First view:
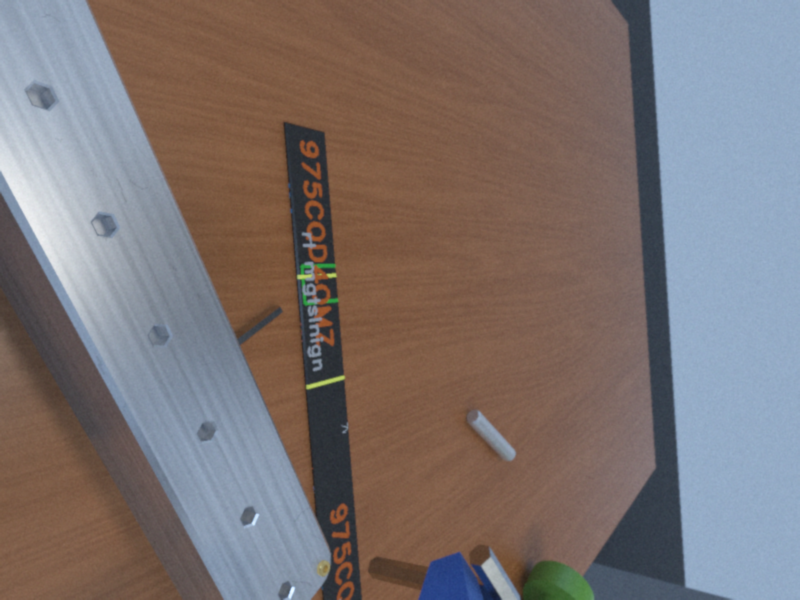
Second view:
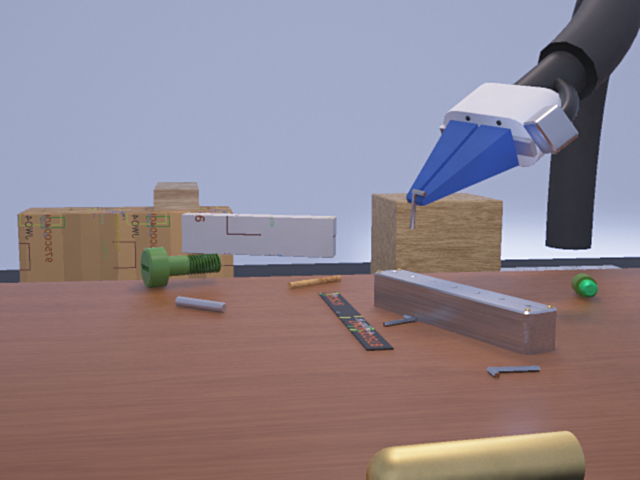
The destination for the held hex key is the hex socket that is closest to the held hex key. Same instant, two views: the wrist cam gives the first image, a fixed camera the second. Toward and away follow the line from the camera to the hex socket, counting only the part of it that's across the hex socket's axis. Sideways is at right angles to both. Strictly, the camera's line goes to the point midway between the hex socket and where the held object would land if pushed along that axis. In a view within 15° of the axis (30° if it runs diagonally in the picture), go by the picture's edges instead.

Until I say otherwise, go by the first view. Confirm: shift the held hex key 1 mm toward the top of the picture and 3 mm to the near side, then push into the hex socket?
No. Tilt the held hex key's tail end 5 degrees toward the bottom of the picture and 6 degrees to the far side, pivoting on its tip. Roll it 8 degrees clockwise, as seen from its tail end. Then make that move, and guide it straight in.
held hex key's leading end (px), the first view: (373, 567)
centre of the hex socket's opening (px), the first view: (249, 516)
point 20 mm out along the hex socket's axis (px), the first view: (303, 534)
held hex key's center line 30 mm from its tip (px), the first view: (500, 595)
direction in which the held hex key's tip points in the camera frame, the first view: [-0.76, 0.16, 0.63]
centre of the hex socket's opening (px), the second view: (413, 276)
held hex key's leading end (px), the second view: (411, 228)
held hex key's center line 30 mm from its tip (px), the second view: (415, 193)
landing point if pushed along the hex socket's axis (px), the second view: (410, 276)
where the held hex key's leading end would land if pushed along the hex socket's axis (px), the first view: (254, 525)
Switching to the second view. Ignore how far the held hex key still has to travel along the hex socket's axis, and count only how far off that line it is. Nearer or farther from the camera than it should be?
farther
